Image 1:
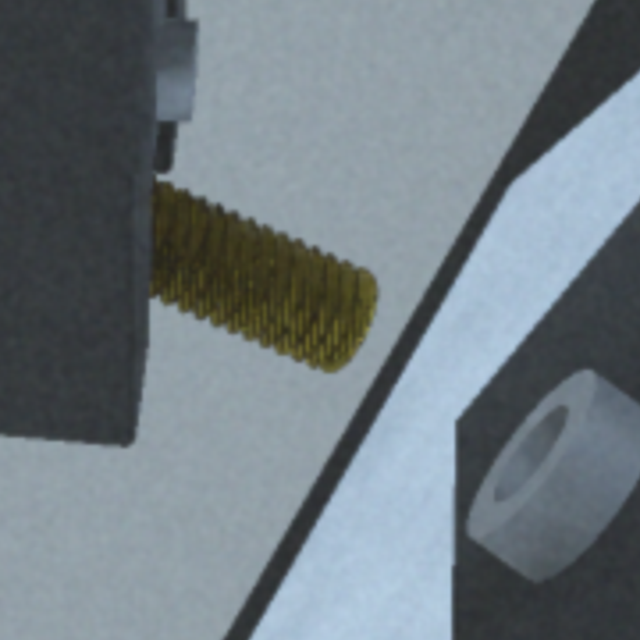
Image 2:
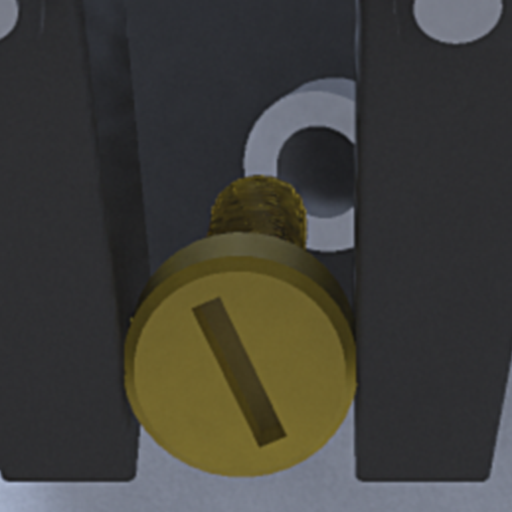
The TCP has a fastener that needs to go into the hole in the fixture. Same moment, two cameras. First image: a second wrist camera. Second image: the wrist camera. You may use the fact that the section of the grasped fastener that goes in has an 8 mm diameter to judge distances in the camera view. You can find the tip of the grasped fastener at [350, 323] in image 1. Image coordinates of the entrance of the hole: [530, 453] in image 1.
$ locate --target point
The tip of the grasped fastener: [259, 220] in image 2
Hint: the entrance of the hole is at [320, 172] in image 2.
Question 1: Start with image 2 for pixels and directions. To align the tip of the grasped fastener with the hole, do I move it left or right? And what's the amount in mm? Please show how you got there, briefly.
Tip at [259, 220], hole at [320, 172]
Gap along the axis ≈ 15.5 mm
Pushed straight in, it lands at [320, 172]
Its miss has a component of 0.1 px left
Scale that way ≈ 10.86 px/mm
Offset = 0.1 / 10.86 = 0.0 mm
So: 0.0 mm

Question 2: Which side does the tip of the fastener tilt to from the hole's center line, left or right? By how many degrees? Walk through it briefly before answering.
Tip at [259, 220]
30 mm back along its center line: [243, 343]
If it were straight, that would be at [106, 341]
The difference has a component of 129.8 px right
At about 13.88 px/mm, that's 129.8 / 13.88 = 9.4 mm
Its back end leans asin(9.4 / 30) = 18° that way, so its tip points left
So: 18° left

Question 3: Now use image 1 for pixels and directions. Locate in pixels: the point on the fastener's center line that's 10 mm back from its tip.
[224, 268]

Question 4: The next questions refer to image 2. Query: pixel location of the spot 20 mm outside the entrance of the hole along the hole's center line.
[240, 236]

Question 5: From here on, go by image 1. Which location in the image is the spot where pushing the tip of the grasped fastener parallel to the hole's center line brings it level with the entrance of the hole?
[530, 453]
